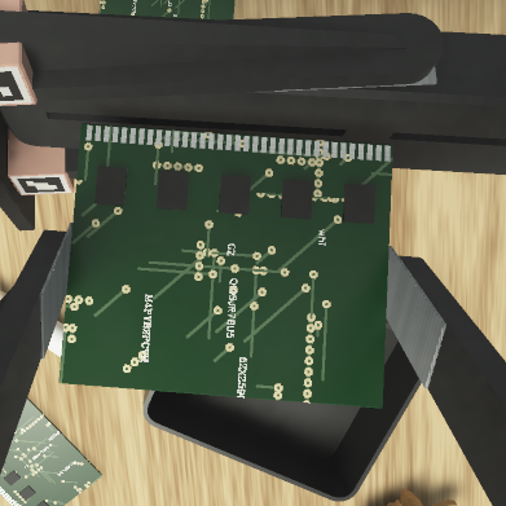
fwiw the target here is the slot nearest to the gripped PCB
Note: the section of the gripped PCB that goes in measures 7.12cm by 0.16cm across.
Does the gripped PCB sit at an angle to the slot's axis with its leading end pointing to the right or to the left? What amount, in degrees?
0°

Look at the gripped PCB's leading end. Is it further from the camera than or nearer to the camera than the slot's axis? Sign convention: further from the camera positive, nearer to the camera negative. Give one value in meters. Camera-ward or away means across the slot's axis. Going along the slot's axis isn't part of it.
-0.009

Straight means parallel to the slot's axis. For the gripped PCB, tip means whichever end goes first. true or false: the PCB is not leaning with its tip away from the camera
true

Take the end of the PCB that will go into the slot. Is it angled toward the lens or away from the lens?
Toward the lens

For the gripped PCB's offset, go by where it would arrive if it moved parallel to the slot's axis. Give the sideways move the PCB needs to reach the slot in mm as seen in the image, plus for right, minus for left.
-10 mm

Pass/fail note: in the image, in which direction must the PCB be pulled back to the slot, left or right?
Left

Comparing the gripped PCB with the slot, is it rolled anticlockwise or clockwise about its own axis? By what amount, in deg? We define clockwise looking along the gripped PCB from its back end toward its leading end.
1° clockwise
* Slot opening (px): (194, 124)
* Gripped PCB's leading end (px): (236, 134)
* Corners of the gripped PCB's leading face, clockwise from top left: (87, 123), (386, 144), (384, 146), (88, 125)
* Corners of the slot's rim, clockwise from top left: (45, 112), (346, 129), (342, 136), (48, 119)
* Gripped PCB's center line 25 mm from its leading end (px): (229, 242)
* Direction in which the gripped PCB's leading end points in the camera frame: [0.08, -0.99, 0.10]
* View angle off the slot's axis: 65°
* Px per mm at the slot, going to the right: 4.1
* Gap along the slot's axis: 0.006 m
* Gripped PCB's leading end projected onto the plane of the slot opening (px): (237, 109)
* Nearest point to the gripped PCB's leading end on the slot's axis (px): (192, 148)
